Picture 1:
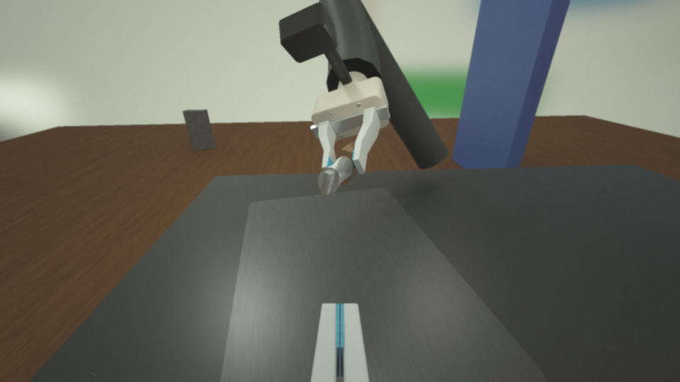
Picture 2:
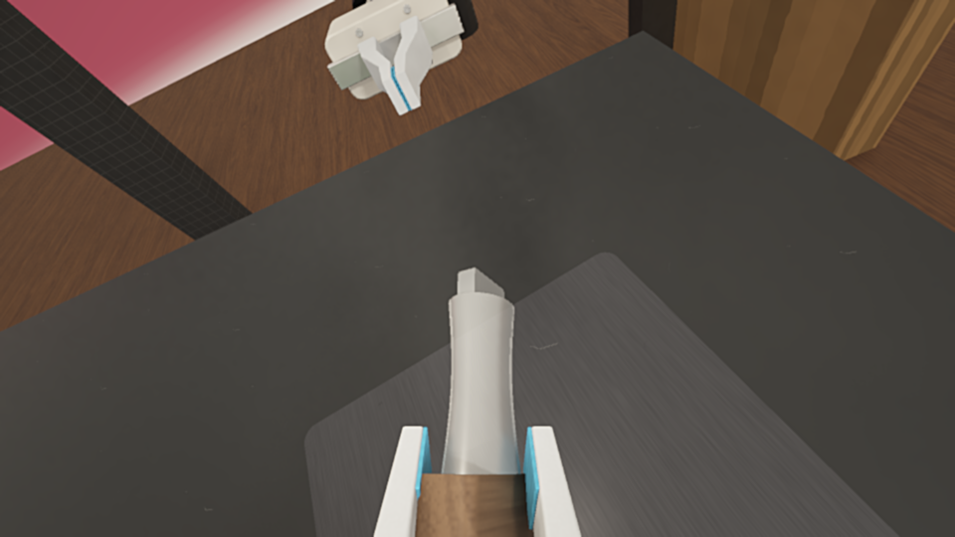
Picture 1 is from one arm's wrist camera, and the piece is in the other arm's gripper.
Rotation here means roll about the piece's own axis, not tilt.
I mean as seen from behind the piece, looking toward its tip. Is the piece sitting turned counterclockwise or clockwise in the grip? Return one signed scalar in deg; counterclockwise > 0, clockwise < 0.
31
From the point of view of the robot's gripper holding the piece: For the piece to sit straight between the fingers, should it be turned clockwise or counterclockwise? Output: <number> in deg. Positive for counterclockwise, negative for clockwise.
-31
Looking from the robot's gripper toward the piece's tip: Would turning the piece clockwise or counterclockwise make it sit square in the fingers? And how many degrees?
Clockwise, 31°
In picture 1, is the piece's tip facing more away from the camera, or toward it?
Toward
